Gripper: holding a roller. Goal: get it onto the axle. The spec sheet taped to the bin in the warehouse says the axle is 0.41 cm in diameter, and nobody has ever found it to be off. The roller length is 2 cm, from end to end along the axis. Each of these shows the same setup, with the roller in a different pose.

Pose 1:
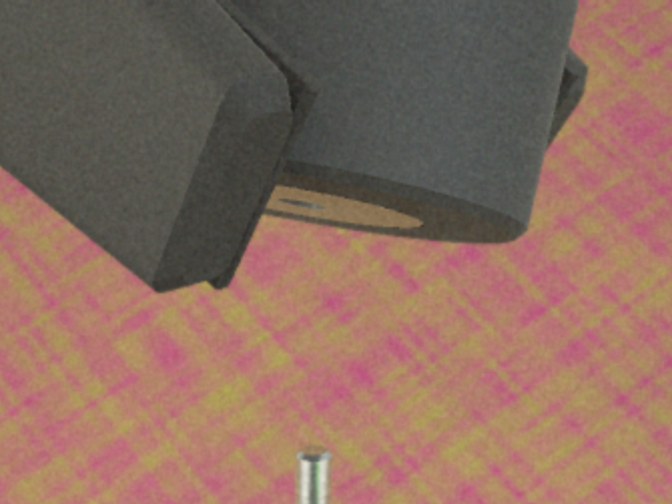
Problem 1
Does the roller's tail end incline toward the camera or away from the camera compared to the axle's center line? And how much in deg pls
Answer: away, 12.6°
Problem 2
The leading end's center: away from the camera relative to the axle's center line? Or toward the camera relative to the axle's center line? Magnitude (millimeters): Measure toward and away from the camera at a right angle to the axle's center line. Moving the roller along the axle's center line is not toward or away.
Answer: away, 0.5 mm
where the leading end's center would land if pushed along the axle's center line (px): (300, 448)
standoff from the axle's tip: 24.6 mm

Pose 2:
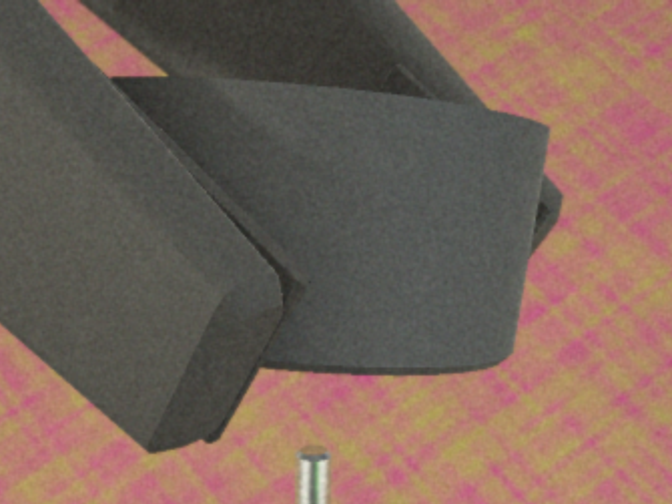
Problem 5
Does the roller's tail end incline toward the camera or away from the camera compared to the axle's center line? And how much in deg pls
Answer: away, 7.1°
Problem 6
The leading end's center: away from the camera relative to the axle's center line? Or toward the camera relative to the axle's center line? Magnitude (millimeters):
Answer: toward, 1.9 mm
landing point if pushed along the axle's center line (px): (295, 456)
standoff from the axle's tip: 12.8 mm

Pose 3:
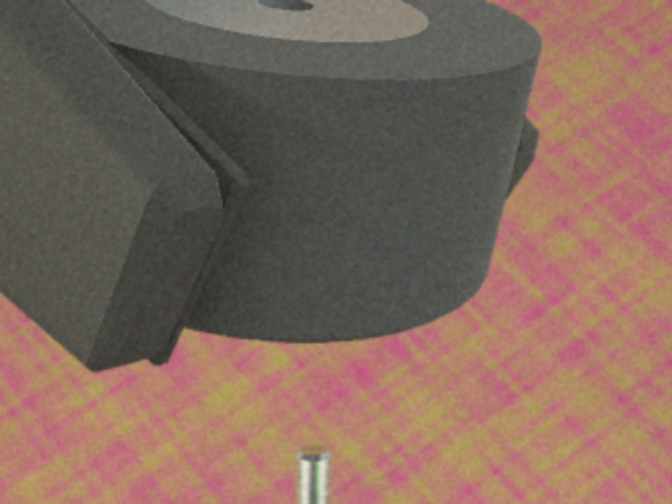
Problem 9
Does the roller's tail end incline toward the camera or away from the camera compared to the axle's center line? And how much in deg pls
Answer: toward, 13.0°
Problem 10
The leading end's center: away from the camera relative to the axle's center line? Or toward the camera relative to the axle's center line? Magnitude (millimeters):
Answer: away, 1.4 mm
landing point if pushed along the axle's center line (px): (273, 445)
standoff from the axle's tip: 21.2 mm

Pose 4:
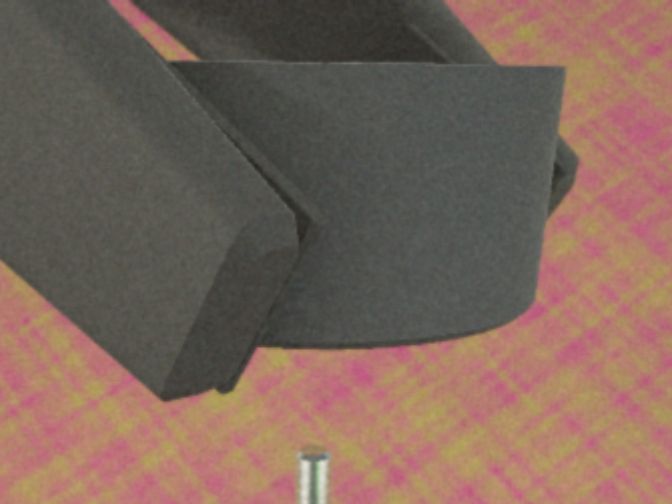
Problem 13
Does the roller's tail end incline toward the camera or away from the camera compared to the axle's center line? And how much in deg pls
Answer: 0.0°
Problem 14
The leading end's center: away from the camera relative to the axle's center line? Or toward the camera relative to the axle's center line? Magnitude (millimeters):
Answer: 0.0 mm
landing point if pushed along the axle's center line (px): (313, 450)
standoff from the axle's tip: 16.5 mm

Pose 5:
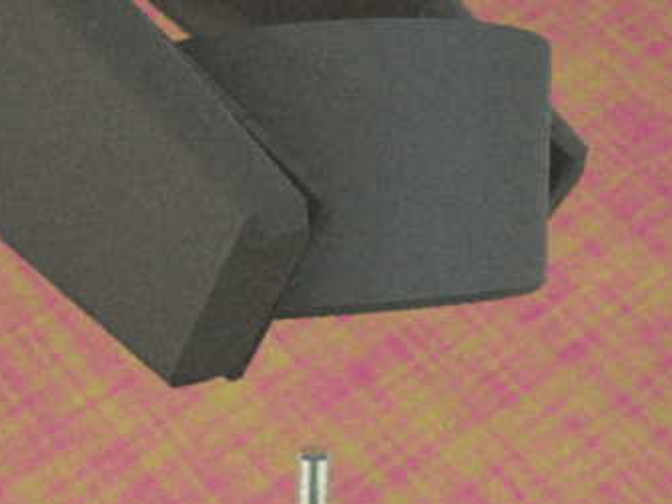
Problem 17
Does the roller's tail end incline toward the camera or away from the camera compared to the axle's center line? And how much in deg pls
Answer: away, 10.0°
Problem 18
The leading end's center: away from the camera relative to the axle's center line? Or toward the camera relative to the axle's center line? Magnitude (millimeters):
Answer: toward, 0.6 mm
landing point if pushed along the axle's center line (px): (322, 452)
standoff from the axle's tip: 15.6 mm

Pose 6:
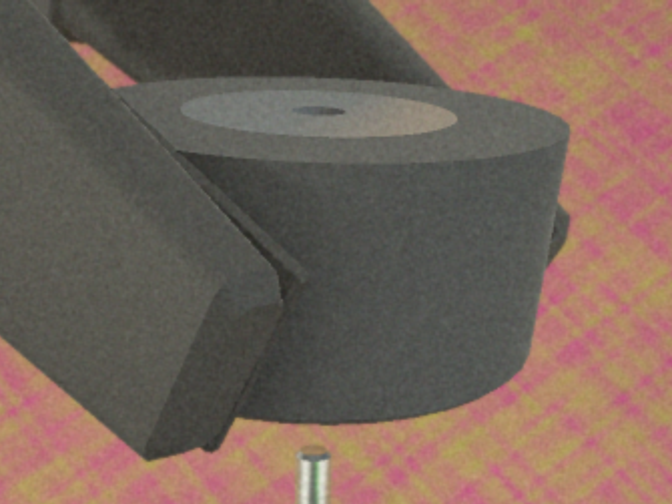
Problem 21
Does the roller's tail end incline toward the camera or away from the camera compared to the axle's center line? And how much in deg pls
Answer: toward, 5.8°
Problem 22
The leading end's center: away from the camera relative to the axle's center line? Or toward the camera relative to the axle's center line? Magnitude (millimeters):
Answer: toward, 2.1 mm
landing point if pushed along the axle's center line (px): (310, 457)
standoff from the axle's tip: 13.1 mm

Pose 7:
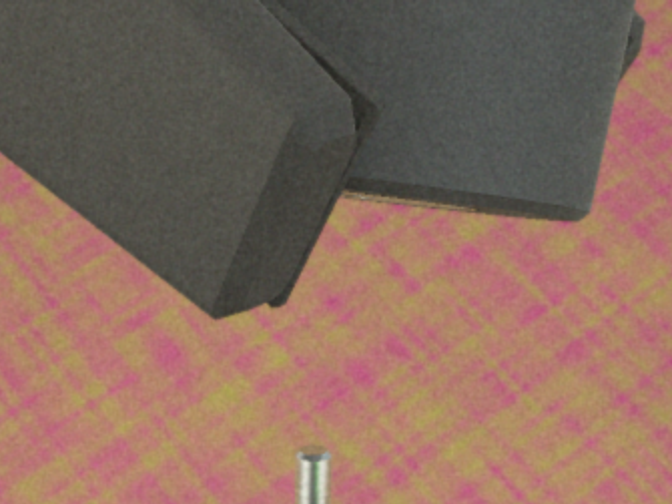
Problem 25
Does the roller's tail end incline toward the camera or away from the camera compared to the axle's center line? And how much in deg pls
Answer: away, 7.7°
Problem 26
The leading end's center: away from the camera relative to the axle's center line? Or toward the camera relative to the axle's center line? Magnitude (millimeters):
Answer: toward, 3.0 mm
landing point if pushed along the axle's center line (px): (341, 461)
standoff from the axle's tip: 25.8 mm
